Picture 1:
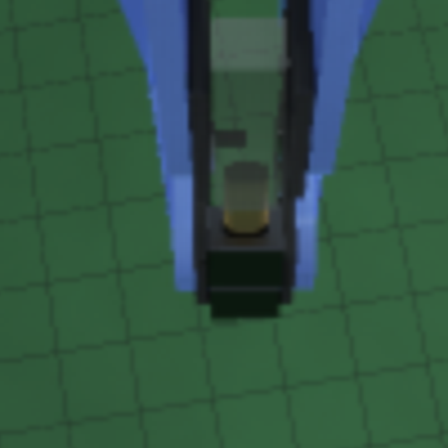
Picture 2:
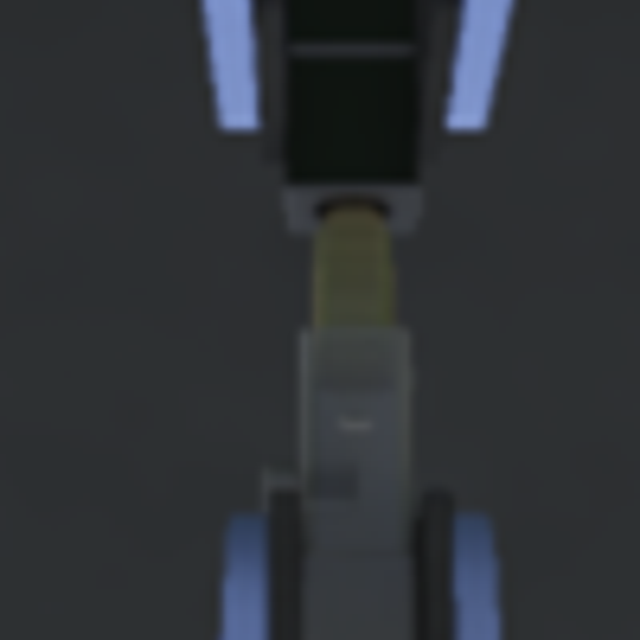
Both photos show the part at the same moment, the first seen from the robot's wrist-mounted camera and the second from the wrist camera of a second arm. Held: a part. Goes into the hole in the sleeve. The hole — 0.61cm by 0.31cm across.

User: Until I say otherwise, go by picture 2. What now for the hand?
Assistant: It's lined up and straight, so slide it straight in.
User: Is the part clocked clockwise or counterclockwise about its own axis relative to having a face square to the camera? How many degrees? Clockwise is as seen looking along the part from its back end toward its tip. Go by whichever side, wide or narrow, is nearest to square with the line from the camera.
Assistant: Can't tell exactly from this view: probably between 26° clockwise and 14° counterclockwise. A closer look or another angle would help.
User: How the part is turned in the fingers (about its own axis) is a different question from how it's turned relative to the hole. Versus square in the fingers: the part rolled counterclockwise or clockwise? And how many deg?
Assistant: Hard to tell from this view: probably between 8° clockwise and 20° counterclockwise. A closer look or another angle would help.
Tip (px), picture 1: (245, 225)
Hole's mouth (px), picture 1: (245, 225)
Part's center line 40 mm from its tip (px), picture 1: (248, 54)
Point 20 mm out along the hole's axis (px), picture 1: (245, 149)
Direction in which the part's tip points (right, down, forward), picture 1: [0.01, 0.38, 0.93]
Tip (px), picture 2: (352, 215)
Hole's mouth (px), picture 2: (352, 212)
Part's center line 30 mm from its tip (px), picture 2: (358, 583)
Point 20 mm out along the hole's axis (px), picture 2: (354, 451)
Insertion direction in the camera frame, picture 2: [0.00, -0.92, 0.39]
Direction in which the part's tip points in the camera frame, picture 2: [-0.01, -0.92, 0.40]
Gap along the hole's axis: 0.2 mm
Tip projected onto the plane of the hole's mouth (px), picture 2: (352, 213)
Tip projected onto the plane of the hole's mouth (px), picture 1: (245, 226)
